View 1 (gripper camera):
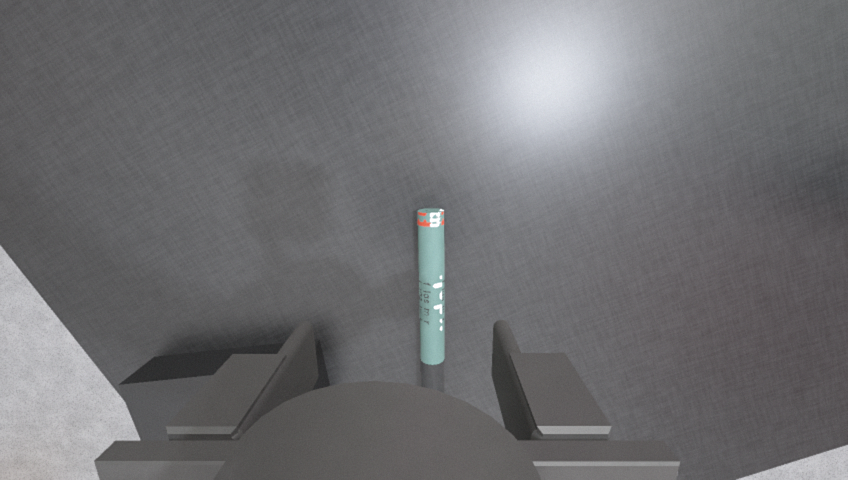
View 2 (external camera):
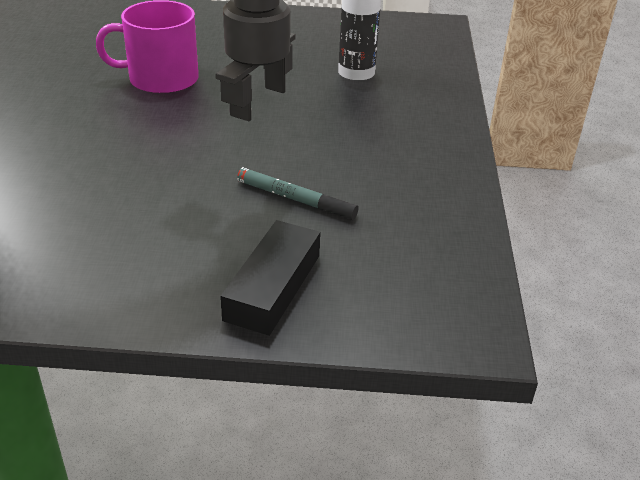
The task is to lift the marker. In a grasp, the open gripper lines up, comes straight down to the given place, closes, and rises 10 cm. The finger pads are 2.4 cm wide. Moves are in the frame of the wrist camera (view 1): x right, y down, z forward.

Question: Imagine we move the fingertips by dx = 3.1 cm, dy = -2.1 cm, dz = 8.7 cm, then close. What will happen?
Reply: The fingers miss it, and close on air.

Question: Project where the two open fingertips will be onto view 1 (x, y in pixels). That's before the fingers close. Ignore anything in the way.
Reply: [413, 269] and [517, 268]

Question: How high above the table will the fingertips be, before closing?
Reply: 1.9 cm
